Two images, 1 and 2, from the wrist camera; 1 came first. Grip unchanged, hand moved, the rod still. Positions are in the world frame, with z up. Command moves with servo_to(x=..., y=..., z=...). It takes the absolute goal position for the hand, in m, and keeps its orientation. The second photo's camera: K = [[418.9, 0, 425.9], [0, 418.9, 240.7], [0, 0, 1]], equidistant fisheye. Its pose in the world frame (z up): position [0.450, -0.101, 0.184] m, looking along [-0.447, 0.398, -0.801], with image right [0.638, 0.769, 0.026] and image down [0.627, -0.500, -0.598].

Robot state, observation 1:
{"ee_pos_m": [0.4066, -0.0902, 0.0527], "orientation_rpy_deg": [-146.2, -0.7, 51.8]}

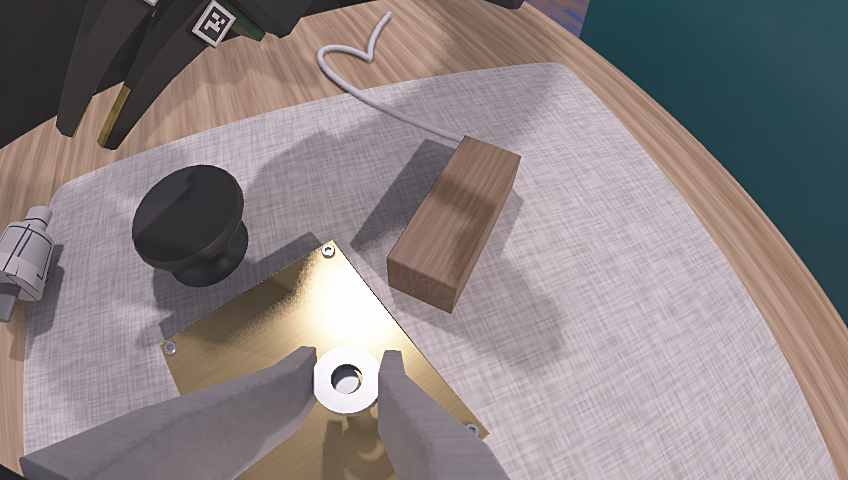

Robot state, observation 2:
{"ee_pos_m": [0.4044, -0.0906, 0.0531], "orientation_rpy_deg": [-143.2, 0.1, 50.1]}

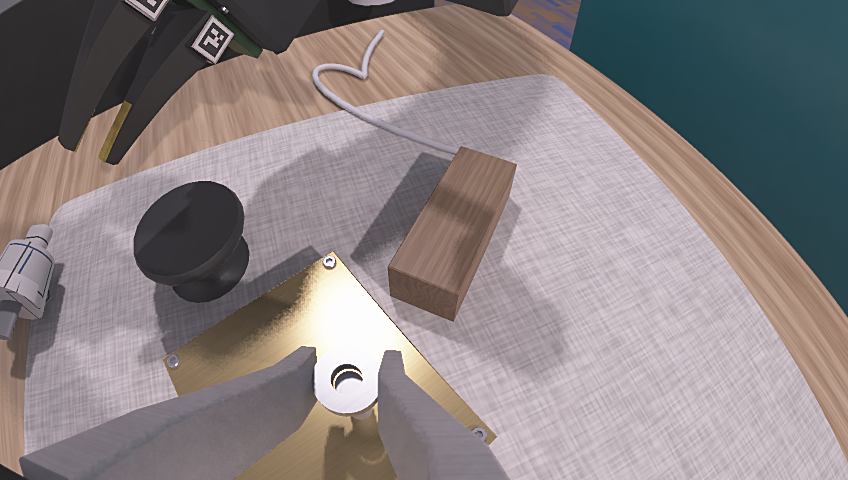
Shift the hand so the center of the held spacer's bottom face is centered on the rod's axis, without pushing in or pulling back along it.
servo_to(x=0.4045, y=-0.0906, z=0.0531)
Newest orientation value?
[-143.2, 0.1, 50.1]
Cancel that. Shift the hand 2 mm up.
servo_to(x=0.4044, y=-0.0906, z=0.0551)
